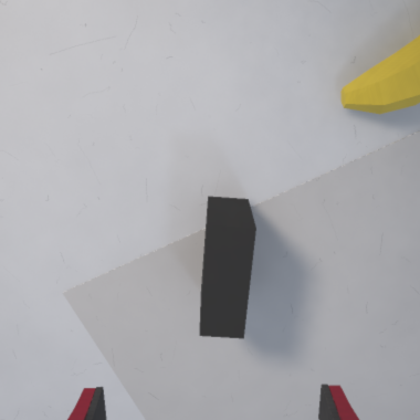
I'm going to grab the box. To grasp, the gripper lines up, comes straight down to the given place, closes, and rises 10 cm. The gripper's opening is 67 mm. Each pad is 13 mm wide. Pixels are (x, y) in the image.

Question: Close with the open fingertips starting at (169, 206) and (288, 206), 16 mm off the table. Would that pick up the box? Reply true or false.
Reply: true
